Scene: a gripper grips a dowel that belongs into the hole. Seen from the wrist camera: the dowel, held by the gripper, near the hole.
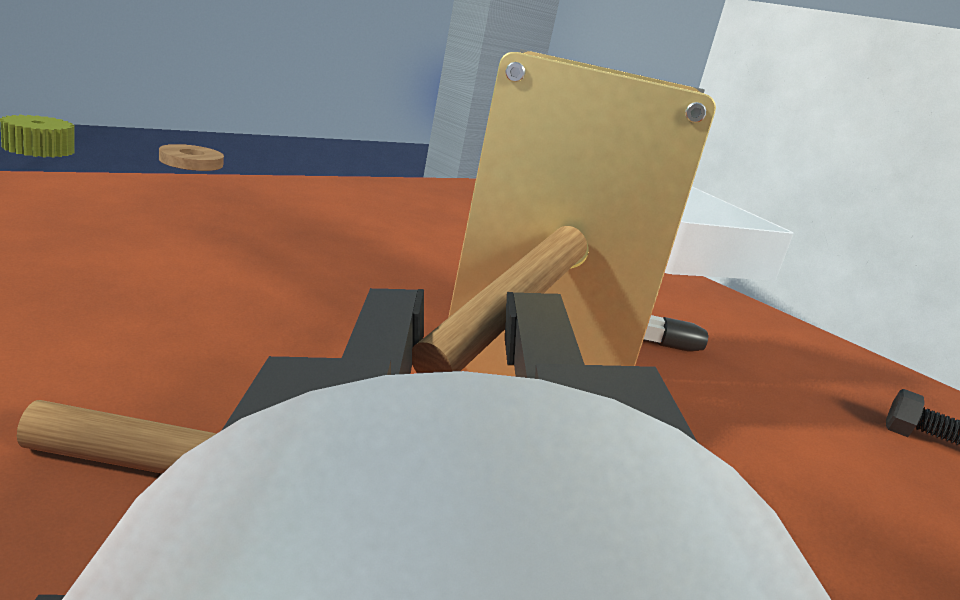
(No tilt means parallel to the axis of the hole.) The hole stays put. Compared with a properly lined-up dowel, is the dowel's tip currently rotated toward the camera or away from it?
The tip is rotated 13° toward the camera.
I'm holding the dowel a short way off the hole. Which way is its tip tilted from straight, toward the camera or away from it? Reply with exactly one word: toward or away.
toward
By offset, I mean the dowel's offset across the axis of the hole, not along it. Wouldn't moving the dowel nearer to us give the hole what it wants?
No
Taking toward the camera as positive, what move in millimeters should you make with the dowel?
-2.7 mm
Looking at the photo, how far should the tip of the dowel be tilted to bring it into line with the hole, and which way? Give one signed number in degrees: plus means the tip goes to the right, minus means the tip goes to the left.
-18°
